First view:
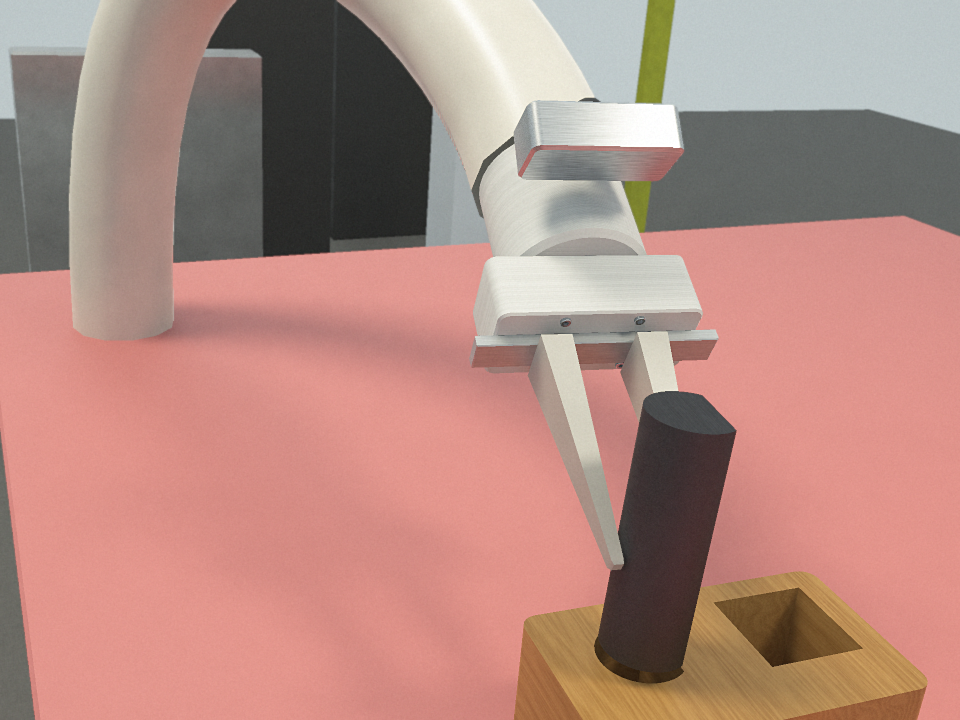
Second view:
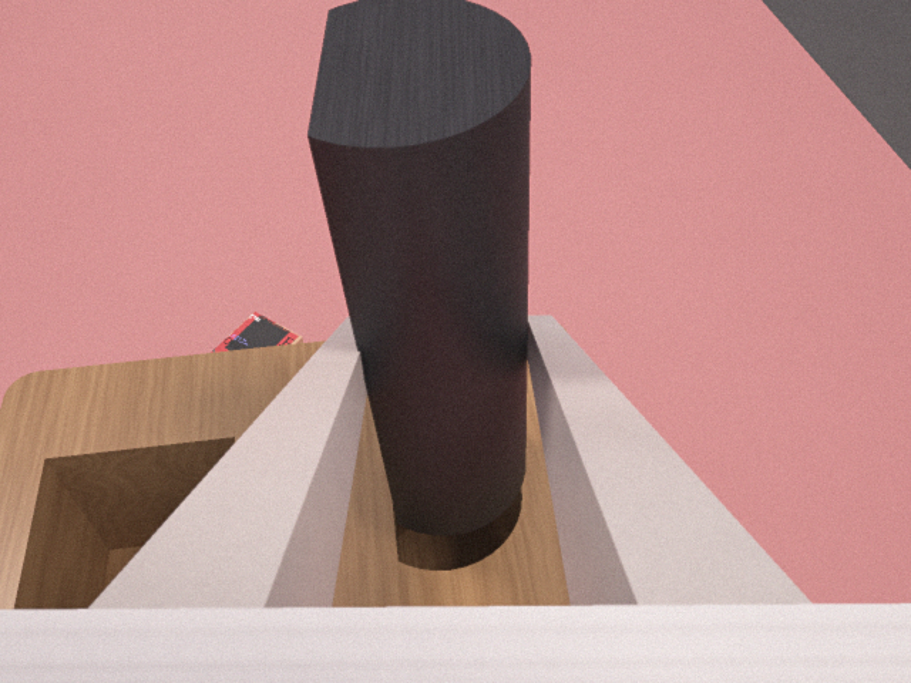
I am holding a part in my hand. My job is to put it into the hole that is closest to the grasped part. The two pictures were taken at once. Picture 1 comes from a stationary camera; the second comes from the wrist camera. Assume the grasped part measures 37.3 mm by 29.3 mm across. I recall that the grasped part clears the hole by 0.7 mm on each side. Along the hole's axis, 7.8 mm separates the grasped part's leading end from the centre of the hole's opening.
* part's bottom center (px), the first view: (643, 642)
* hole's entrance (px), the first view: (641, 652)
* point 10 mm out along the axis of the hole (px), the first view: (644, 632)
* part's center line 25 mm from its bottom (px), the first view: (654, 591)
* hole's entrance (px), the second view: (440, 493)
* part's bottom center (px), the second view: (445, 462)
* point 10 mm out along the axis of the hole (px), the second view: (439, 471)
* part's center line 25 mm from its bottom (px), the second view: (437, 399)
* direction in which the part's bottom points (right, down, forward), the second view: [0.06, 0.64, 0.77]
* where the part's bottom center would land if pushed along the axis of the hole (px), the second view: (445, 479)
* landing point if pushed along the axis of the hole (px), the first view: (641, 658)
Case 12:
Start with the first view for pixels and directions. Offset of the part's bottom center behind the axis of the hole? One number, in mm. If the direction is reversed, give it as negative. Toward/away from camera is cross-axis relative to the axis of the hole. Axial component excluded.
-4
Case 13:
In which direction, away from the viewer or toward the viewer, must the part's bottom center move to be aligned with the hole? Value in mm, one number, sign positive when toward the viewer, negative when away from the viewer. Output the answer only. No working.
-4
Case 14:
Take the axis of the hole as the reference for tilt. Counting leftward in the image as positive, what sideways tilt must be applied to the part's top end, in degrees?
3°
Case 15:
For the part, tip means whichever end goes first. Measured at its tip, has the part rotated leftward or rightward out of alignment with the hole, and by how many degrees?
Leftward, 3°
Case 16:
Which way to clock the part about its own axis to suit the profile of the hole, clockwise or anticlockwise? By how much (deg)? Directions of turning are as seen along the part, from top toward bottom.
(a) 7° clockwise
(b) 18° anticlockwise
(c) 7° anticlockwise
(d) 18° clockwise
c
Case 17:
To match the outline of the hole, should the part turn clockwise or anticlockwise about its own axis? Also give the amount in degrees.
anticlockwise, 7°
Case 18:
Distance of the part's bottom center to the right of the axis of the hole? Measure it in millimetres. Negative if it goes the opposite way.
0
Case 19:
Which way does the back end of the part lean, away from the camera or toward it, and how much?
Away from the camera, 2 degrees.
